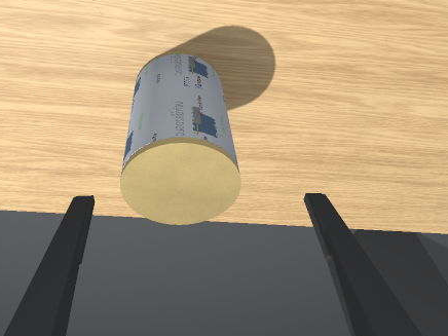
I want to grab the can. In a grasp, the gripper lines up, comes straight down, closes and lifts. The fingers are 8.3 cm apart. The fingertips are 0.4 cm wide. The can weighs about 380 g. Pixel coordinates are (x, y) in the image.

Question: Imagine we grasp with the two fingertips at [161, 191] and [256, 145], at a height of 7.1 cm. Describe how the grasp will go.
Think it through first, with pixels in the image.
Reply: Way in: clear.
The fingers overlap it by 3.9 cm from their tips.
They meet a corner or a slope.
That's too steep for friction to hold.
Answer: It slips out as the fingers close.
